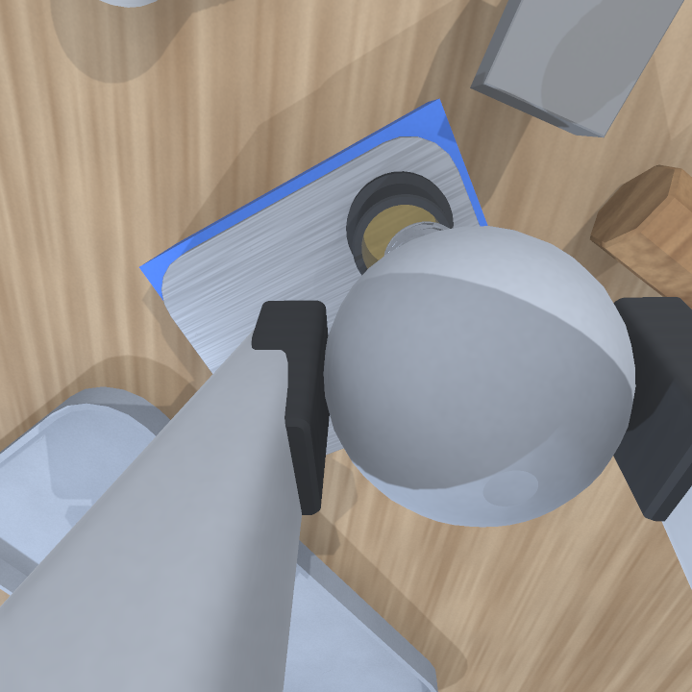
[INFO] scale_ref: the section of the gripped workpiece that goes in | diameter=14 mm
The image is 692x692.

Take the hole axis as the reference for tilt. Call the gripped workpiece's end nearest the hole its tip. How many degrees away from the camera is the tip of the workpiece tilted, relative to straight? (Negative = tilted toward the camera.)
-8°

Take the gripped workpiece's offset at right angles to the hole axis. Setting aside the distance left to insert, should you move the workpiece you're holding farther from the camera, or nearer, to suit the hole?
Nearer

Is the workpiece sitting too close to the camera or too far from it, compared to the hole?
Too far

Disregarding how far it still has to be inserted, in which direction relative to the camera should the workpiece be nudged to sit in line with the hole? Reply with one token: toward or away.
toward

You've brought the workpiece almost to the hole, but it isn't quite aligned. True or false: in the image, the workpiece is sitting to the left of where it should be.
False

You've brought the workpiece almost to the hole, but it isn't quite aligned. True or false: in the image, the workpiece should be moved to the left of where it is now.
True

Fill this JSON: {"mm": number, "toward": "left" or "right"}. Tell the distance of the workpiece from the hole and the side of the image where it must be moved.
{"mm": 3, "toward": "left"}
